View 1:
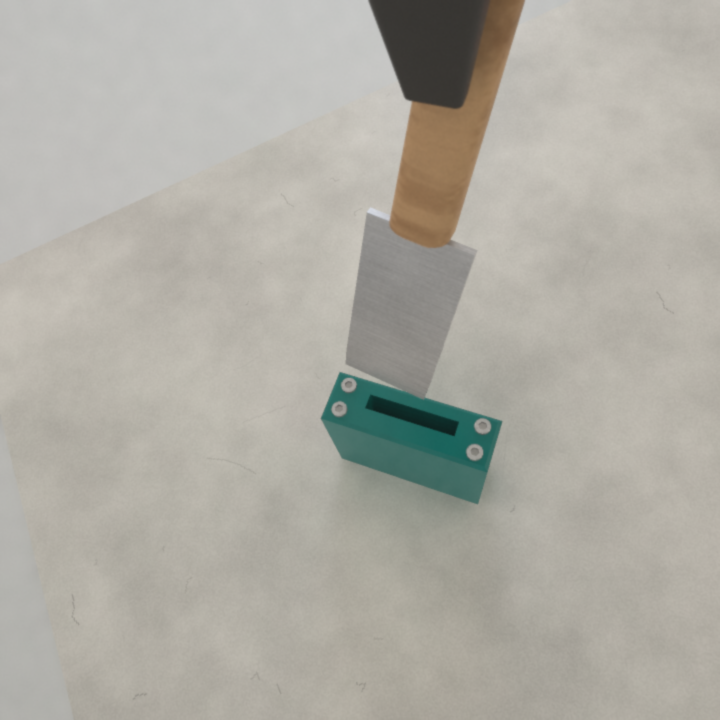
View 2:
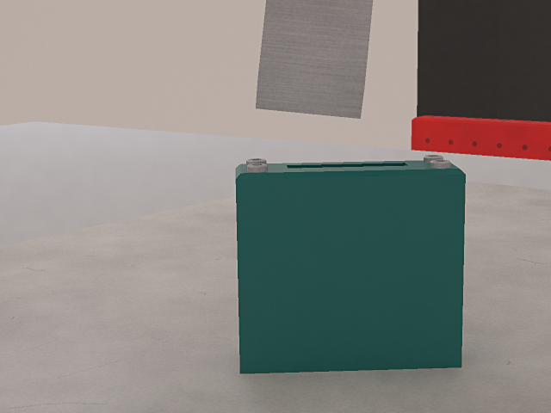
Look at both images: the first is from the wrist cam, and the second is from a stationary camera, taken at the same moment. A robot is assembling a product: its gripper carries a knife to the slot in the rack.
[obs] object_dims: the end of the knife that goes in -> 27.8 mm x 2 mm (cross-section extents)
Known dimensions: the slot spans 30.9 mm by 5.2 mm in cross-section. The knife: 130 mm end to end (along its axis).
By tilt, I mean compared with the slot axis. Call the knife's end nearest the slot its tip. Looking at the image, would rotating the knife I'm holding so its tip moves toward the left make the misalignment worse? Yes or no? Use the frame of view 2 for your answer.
Yes

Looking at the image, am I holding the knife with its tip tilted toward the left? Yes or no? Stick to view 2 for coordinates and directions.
Yes

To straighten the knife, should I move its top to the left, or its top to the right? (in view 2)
Top to the left

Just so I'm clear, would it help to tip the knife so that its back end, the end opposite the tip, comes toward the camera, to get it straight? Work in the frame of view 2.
Yes

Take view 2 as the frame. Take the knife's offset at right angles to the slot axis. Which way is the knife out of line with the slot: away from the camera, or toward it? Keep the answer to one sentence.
It is out of line away from the camera.

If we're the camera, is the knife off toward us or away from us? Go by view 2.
away from us

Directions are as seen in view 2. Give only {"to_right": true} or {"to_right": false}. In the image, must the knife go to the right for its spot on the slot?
{"to_right": true}
